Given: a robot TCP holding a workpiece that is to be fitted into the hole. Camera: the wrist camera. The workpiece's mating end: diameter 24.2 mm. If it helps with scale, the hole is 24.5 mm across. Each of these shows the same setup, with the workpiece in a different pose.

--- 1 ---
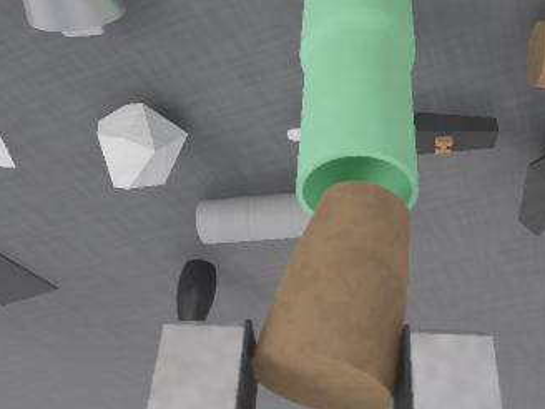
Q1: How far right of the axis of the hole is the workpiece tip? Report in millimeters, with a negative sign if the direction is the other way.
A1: 2
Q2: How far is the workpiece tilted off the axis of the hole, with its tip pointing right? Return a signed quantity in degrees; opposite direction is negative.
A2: 12

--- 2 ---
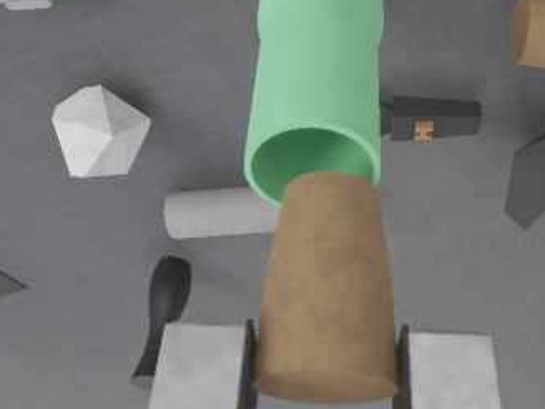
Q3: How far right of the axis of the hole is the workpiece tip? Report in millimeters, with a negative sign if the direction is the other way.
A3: 4
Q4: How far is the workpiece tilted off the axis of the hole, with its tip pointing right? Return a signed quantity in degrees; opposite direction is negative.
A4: 0
